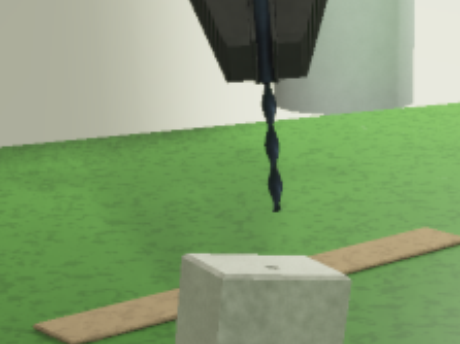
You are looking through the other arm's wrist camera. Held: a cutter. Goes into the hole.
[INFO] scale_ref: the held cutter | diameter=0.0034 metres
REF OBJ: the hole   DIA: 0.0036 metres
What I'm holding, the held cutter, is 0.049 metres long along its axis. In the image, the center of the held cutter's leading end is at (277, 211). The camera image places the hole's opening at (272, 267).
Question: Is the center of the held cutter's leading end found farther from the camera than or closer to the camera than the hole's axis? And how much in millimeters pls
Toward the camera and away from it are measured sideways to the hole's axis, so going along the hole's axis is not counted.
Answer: Can't tell exactly from this view: probably between 2.0 mm closer and 8.0 mm farther. A closer look or another angle would help.
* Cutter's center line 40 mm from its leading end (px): (261, 16)
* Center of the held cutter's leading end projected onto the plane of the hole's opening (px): (271, 265)
